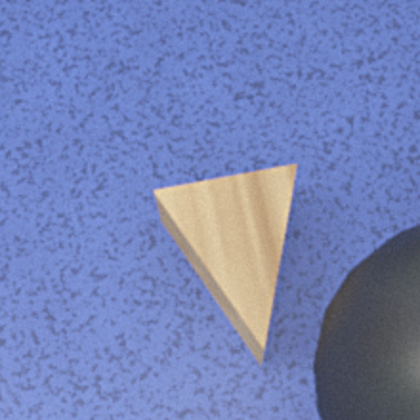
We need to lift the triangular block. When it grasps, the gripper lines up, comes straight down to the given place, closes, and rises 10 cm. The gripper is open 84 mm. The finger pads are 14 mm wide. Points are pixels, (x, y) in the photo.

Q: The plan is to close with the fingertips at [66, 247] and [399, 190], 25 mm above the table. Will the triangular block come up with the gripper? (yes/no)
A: no
